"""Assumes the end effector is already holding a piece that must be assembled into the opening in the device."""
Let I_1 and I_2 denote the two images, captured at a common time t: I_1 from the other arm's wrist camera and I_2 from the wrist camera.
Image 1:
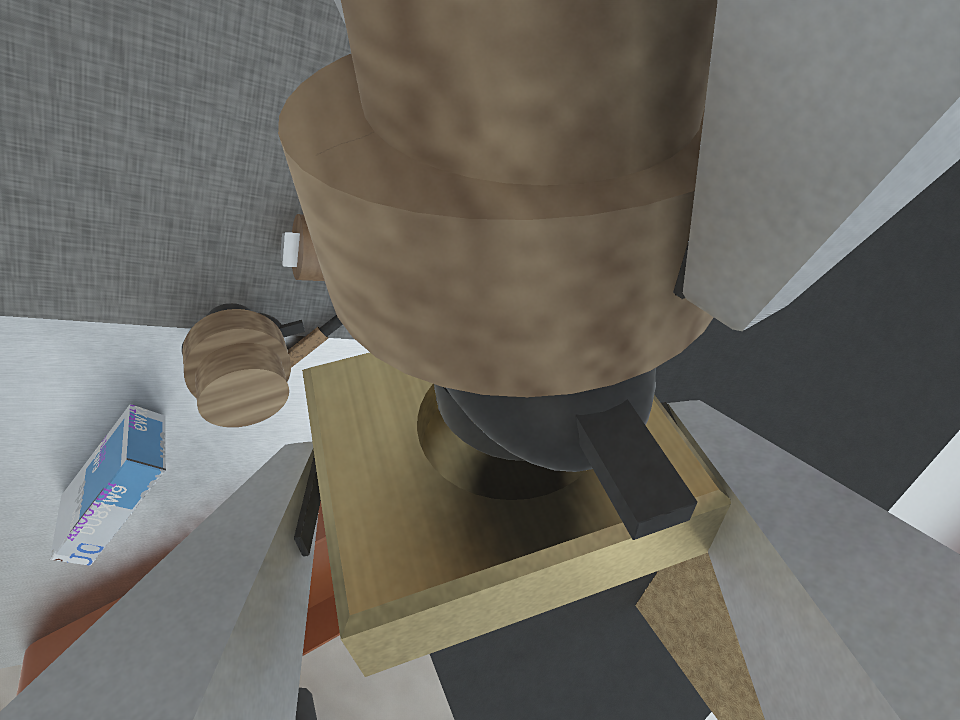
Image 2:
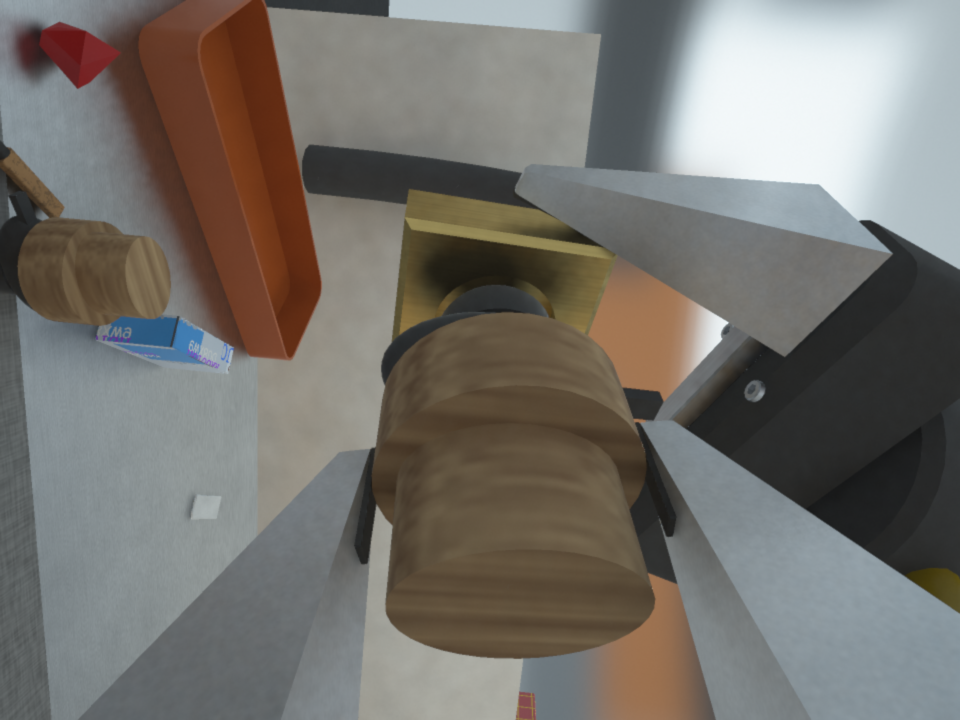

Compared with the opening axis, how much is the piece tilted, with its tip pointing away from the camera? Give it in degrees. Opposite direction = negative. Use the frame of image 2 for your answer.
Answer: -1
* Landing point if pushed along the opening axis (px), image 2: [492, 321]
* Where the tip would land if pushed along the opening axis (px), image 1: [521, 409]
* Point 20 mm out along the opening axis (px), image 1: [509, 313]
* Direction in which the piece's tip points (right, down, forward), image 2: [-0.04, -0.63, 0.77]
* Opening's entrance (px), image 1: [510, 416]
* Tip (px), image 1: [521, 392]
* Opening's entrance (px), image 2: [494, 329]
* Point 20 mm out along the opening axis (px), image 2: [500, 388]

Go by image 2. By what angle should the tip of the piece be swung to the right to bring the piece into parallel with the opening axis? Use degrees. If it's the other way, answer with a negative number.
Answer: 0
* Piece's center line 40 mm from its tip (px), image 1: [522, 111]
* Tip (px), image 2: [493, 331]

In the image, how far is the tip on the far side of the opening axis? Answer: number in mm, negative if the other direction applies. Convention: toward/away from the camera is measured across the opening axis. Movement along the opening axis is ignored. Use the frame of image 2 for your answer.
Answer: -2

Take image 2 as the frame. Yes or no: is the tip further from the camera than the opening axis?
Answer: No
